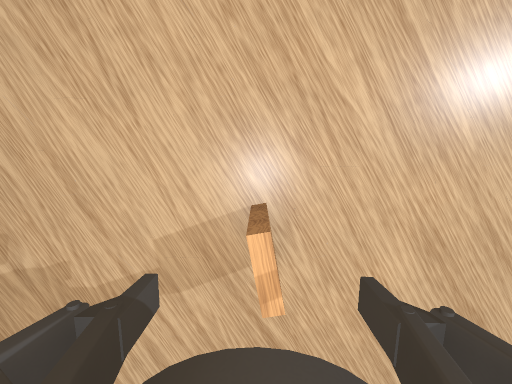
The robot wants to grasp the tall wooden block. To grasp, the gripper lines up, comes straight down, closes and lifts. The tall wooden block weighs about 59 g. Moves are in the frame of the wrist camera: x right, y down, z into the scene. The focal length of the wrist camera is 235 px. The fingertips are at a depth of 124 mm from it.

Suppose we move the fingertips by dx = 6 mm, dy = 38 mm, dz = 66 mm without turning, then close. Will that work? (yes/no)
yes

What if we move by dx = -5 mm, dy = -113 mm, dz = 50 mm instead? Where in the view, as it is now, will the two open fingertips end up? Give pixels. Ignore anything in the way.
[180, 108] and [323, 109]

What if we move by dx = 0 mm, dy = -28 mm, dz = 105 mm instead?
[203, 216] and [311, 217]

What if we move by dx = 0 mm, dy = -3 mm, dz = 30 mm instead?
[177, 266] and [338, 268]

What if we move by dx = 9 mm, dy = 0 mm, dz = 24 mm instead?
[188, 274] and [356, 277]

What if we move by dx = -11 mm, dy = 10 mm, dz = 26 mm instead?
[157, 289] and [323, 292]

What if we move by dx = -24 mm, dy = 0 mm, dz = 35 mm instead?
[144, 269] and [300, 271]

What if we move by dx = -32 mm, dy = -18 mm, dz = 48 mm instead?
[141, 238] and [285, 240]

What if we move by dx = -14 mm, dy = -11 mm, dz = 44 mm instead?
[164, 250] and [311, 252]
